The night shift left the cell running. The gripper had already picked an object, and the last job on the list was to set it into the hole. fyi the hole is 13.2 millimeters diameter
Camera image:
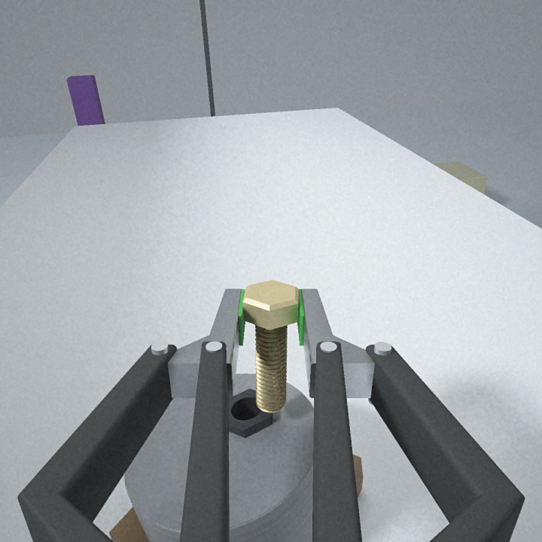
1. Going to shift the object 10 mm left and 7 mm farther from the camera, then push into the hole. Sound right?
Not yet. Tilt the object's tail end 10° left, pivoting on its tip. Then make that move, and guide it straight in.
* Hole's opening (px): (246, 408)
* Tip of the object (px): (271, 403)
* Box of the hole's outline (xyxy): [231, 397, 262, 420]
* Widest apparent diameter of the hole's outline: 32 px
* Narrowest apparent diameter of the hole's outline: 22 px
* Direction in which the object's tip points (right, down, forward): [0.00, 0.90, 0.43]
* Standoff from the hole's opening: 6 mm
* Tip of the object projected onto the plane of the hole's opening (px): (273, 413)
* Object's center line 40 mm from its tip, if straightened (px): (252, 317)
